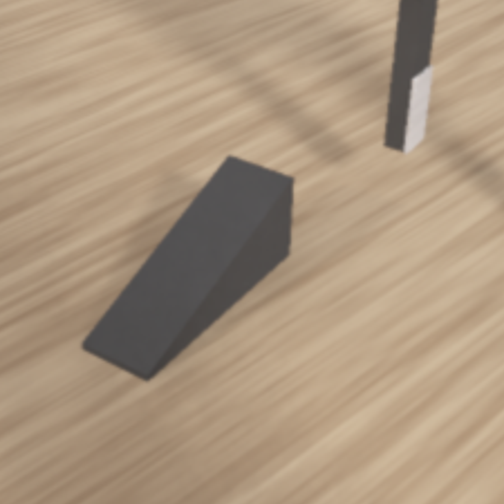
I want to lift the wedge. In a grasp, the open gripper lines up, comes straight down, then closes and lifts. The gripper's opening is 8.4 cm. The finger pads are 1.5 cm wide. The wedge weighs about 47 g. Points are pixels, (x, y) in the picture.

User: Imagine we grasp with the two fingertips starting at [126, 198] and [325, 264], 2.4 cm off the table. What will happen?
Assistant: It's held firmly, and lifts cleanly.
